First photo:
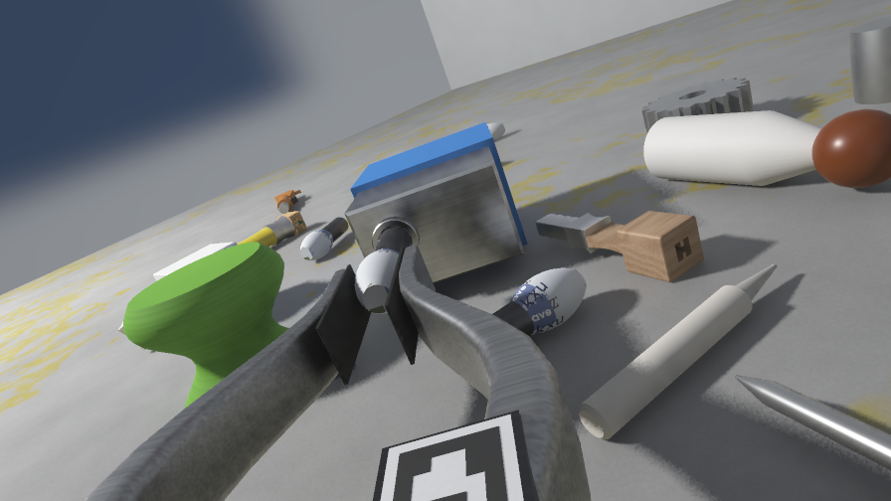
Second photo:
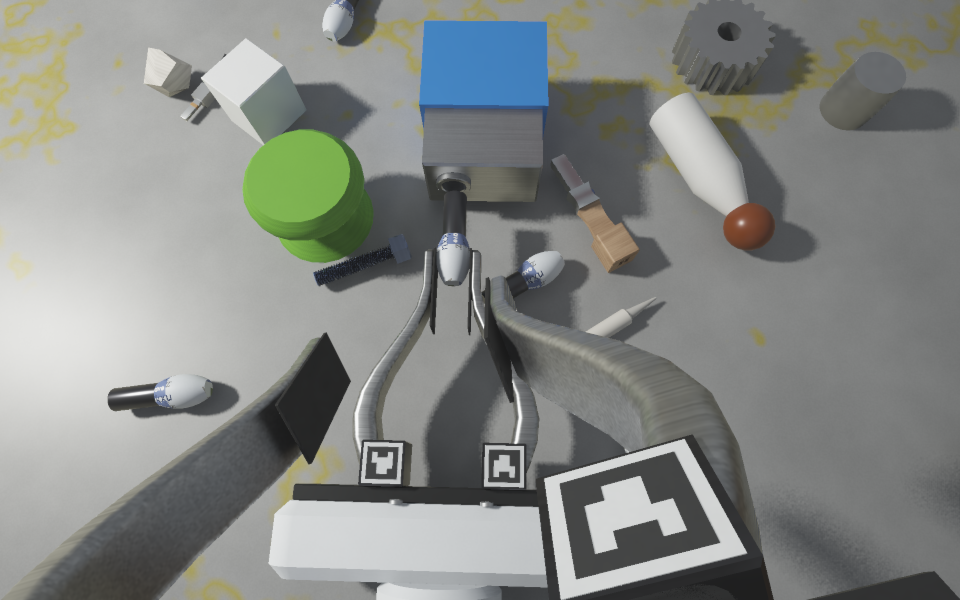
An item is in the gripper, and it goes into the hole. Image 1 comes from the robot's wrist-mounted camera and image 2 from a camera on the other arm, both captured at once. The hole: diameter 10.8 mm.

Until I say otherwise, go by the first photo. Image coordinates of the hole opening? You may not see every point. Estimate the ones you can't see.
x=395, y=241
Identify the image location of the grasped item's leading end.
x=395, y=242
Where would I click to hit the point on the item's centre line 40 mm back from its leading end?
x=379, y=294
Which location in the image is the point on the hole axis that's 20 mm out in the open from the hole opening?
x=388, y=264
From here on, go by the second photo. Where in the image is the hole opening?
x=453, y=187
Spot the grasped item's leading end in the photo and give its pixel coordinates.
x=455, y=195
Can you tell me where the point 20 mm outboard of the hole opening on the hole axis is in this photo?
x=452, y=226
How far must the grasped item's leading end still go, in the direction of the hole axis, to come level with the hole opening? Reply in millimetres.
5.2 mm
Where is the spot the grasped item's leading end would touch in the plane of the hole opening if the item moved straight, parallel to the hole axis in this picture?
x=455, y=185
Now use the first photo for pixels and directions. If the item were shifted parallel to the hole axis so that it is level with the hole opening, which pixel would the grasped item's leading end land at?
x=396, y=237
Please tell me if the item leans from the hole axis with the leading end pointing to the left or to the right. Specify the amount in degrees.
0 degrees
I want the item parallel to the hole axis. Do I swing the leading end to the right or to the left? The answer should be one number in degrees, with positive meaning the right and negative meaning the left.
0
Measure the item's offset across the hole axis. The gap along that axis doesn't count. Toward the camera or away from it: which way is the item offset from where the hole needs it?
Toward
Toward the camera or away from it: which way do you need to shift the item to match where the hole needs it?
Away
